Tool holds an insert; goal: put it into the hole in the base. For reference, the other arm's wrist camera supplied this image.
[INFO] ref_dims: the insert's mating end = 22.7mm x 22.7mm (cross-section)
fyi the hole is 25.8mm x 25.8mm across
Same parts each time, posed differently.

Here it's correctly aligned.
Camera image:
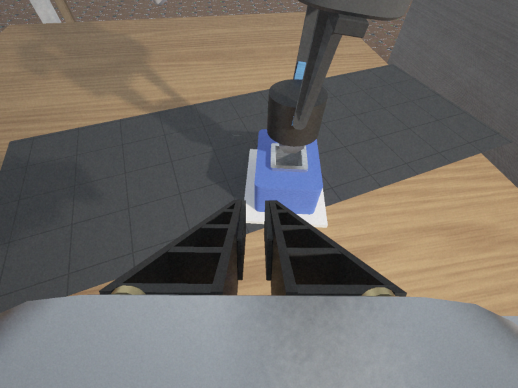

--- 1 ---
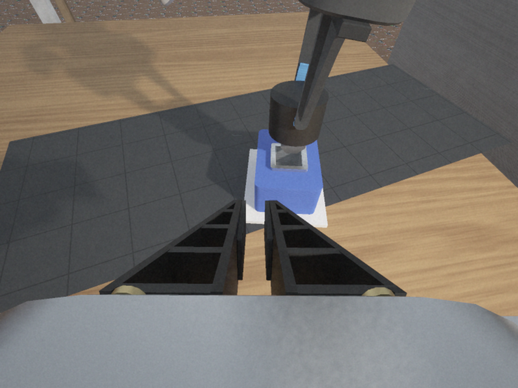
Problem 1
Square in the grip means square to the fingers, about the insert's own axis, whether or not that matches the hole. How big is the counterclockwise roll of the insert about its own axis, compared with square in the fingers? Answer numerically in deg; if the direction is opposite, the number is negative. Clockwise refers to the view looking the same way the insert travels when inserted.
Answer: 0

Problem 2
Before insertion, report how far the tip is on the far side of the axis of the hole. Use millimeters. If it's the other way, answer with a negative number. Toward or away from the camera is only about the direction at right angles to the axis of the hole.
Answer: 2.4

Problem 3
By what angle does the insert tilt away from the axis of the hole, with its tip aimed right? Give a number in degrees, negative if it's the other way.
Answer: 0
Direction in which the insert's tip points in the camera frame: [-0.01, 0.62, 0.79]

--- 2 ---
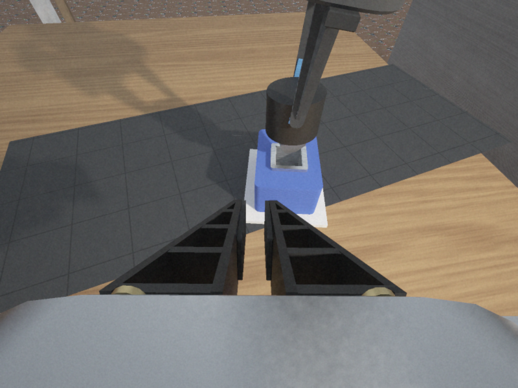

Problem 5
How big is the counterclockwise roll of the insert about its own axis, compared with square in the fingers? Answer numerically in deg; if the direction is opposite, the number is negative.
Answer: 15

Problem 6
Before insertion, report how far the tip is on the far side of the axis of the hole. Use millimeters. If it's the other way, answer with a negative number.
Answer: -2.6

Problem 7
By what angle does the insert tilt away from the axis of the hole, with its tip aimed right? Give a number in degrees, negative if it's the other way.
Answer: 1
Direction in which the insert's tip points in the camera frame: [0.00, 0.62, 0.79]

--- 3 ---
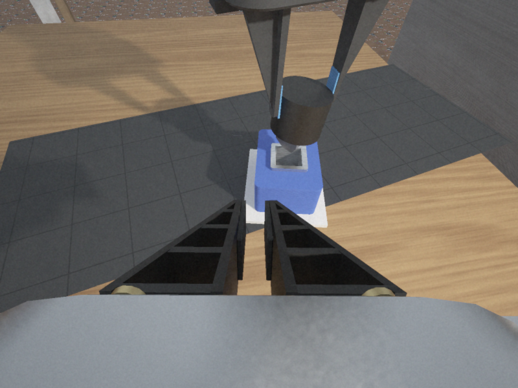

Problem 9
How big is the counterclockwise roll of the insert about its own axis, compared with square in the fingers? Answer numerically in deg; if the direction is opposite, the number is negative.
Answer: 29

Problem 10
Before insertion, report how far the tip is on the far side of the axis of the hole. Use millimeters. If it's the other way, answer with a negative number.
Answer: 0.2

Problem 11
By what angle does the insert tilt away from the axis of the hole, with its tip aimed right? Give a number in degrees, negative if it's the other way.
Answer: -5
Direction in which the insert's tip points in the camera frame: [-0.10, 0.60, 0.79]
